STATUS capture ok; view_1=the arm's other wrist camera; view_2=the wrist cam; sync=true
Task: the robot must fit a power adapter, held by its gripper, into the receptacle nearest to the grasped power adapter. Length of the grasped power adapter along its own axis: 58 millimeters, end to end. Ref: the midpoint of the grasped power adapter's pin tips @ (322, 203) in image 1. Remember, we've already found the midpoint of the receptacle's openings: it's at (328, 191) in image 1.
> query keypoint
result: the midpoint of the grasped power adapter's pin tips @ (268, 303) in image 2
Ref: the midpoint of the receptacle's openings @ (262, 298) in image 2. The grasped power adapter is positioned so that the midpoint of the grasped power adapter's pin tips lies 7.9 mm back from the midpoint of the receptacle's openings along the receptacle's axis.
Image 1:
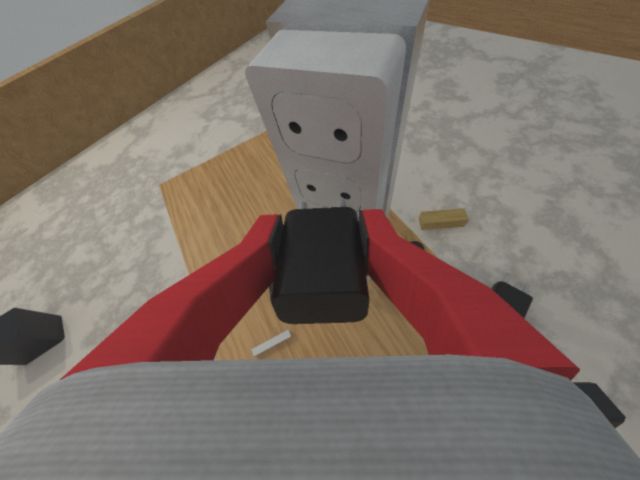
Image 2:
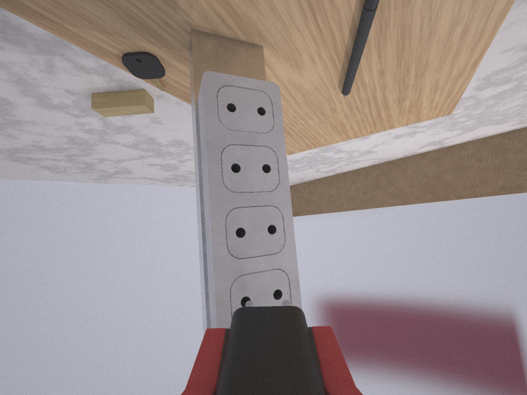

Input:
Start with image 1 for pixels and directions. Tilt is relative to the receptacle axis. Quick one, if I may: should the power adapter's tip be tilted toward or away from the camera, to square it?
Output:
Toward

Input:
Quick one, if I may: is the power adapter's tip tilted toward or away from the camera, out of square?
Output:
Away

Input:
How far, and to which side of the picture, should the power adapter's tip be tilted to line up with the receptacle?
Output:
15° to the right
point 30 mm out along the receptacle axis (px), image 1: (304, 241)
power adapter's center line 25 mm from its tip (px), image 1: (321, 239)
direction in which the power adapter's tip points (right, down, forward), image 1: [0.00, -0.72, 0.70]
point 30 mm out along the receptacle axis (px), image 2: (288, 317)
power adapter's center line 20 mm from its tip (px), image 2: (268, 333)
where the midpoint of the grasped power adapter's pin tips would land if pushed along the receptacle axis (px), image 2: (262, 299)
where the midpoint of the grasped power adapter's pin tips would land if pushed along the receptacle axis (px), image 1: (327, 191)
